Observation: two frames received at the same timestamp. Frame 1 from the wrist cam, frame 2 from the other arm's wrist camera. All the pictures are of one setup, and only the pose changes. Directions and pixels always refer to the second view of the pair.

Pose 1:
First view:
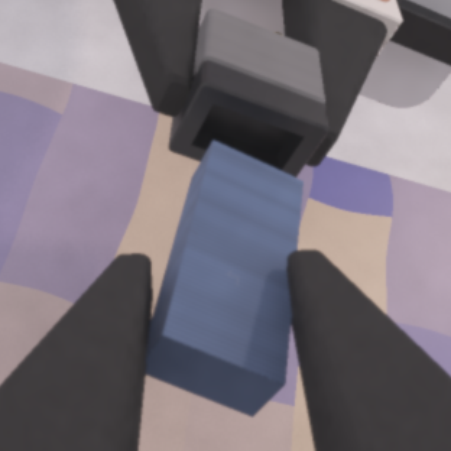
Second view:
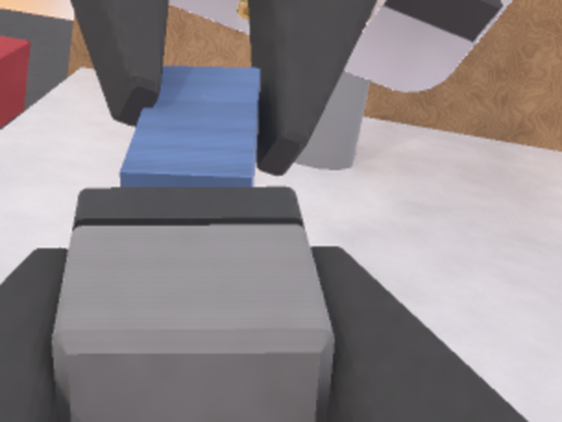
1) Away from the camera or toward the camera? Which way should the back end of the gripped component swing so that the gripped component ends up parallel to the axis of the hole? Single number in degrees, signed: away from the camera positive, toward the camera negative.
-1
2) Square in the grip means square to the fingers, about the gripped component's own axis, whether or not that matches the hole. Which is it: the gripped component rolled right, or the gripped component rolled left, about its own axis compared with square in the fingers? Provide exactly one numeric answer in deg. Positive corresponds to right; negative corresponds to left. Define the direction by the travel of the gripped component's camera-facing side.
-24
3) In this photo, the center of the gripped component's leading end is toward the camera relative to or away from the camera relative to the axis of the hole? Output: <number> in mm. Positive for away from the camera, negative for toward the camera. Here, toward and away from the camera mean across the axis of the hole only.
+0.1
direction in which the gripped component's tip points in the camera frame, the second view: [-0.13, 0.40, -0.91]

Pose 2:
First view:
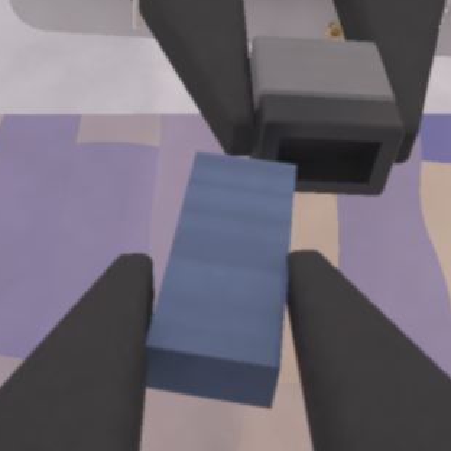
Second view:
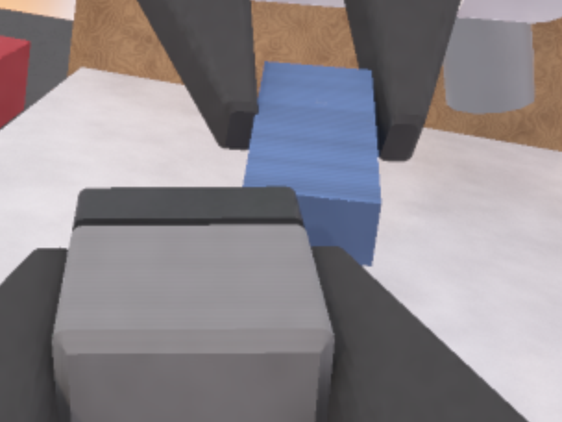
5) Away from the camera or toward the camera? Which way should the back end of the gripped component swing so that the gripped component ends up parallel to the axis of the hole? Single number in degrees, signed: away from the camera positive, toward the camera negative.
+1
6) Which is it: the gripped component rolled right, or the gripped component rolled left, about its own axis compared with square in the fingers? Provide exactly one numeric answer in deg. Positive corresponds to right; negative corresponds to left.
-4
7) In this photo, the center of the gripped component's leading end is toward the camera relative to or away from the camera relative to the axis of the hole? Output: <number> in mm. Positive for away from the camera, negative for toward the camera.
+2.4
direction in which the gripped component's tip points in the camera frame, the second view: [-0.17, 0.46, -0.87]

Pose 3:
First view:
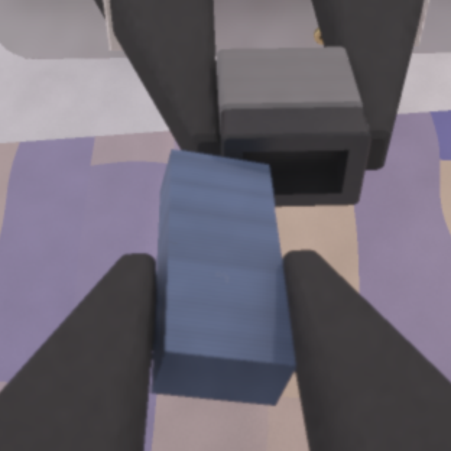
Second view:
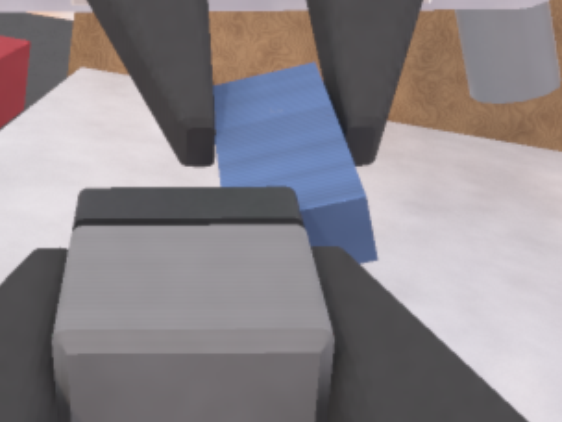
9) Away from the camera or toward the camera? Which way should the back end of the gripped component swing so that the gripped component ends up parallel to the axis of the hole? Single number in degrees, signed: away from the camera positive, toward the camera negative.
+2
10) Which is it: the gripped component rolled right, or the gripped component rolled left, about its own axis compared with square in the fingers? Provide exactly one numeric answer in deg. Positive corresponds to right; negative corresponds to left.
-14
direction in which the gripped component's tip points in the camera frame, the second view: [0.00, 0.45, -0.89]

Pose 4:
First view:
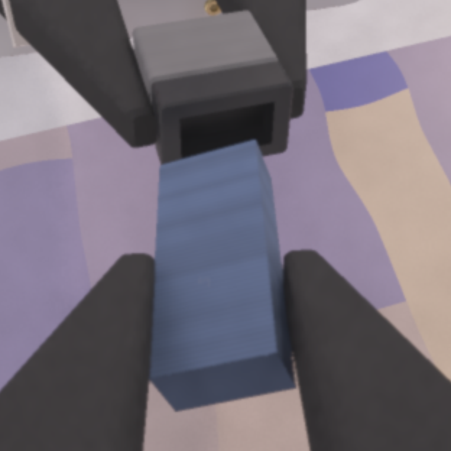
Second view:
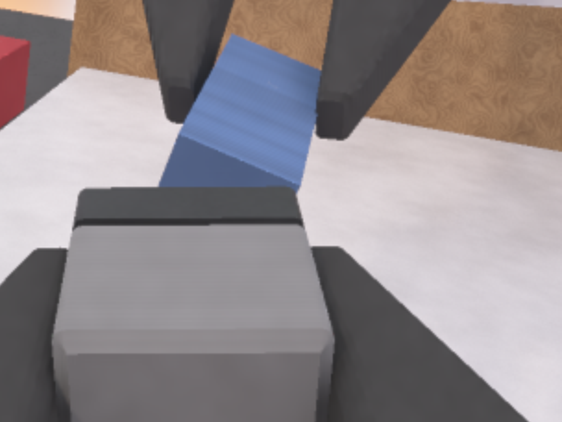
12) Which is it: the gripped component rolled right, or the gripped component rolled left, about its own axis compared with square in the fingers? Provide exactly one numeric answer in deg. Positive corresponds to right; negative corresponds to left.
+19
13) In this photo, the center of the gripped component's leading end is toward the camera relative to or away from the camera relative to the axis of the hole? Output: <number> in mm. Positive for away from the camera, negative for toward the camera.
-1.3
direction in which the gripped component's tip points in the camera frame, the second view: [-0.25, 0.41, -0.88]

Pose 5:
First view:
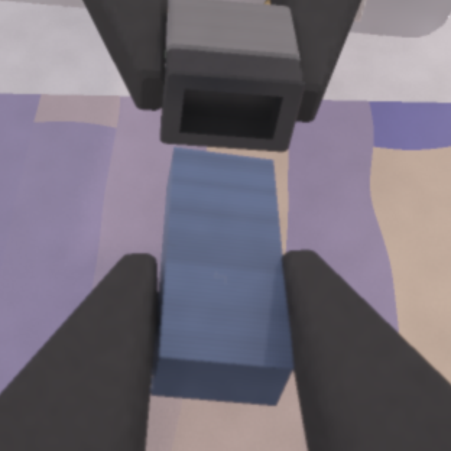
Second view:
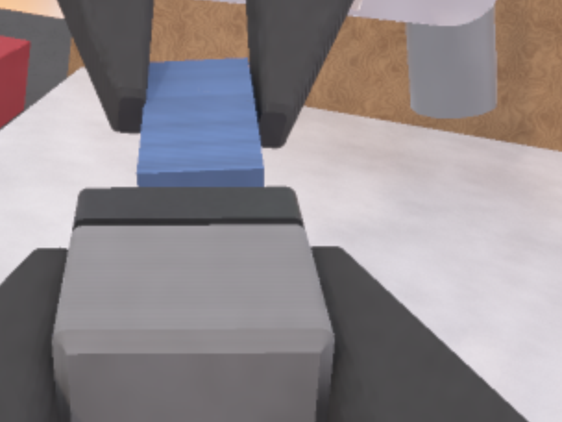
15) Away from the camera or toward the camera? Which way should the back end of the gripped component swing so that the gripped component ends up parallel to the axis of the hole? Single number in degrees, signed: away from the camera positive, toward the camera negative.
+1
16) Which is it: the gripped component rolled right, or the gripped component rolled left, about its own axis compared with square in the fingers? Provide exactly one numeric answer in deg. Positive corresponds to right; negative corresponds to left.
-10
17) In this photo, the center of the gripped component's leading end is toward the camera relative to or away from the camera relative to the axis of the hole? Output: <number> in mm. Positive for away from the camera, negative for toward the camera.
+1.5
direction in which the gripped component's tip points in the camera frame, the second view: [-0.03, 0.43, -0.90]
